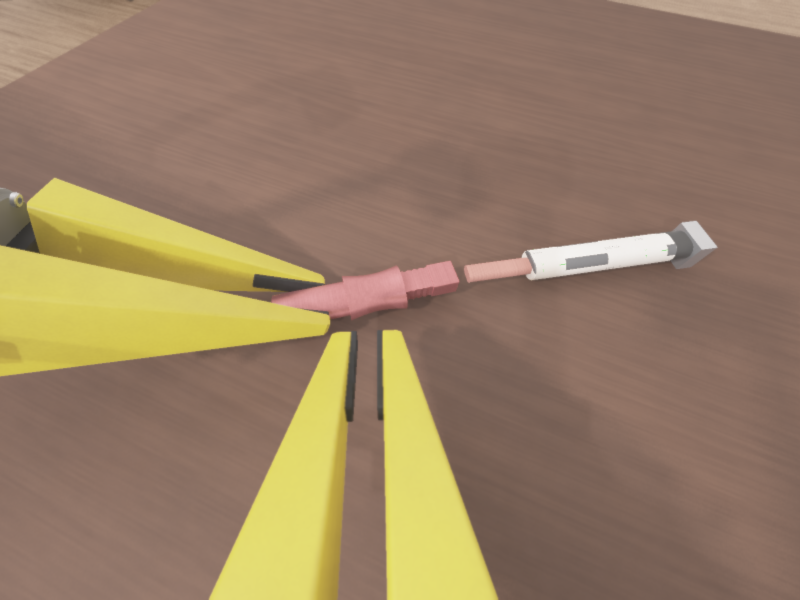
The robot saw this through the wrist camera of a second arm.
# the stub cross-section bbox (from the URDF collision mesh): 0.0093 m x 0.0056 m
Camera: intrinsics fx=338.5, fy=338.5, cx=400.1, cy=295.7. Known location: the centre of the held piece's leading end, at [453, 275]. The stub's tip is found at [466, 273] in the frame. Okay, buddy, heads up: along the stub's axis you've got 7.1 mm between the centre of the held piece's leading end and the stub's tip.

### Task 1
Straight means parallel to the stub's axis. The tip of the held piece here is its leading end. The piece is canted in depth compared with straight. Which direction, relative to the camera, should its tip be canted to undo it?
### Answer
Toward the camera
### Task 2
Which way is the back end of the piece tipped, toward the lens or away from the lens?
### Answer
Toward the lens
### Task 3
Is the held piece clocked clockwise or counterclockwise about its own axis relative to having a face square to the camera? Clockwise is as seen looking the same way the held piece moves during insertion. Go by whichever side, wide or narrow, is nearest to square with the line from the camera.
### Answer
counterclockwise
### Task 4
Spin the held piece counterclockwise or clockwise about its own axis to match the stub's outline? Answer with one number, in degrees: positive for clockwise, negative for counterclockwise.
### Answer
0
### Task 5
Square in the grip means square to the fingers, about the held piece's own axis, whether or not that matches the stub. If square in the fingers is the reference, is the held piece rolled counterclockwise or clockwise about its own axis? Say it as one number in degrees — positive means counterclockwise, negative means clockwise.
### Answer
-16
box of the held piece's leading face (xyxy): [447, 259, 459, 291]
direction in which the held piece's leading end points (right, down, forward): [0.96, -0.20, 0.17]
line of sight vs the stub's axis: 72°
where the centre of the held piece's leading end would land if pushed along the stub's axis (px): [466, 274]
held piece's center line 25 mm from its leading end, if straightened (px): [405, 282]
